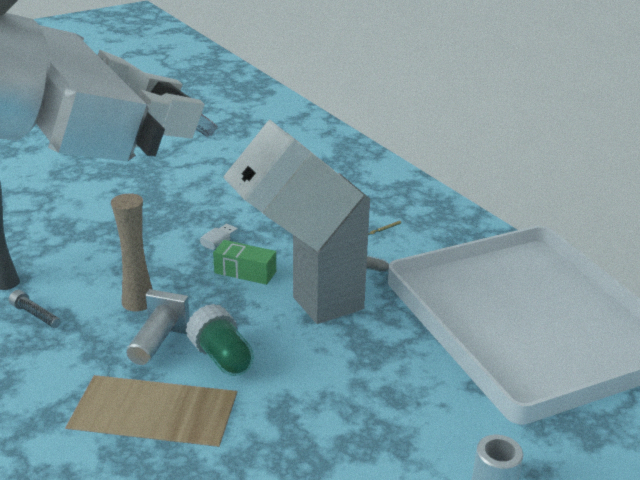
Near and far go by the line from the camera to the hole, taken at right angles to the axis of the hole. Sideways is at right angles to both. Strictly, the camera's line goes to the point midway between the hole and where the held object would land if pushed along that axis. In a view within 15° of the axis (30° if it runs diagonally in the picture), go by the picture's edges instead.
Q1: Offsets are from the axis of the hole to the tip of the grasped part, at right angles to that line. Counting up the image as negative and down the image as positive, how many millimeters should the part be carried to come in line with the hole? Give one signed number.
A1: +8.7 mm

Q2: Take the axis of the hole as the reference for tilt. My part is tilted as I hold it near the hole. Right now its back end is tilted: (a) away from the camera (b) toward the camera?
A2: a

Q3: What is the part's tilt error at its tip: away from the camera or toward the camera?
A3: The tip is off by 10° toward the camera.

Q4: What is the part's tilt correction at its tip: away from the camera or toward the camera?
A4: The tip needs 10° away from the camera.
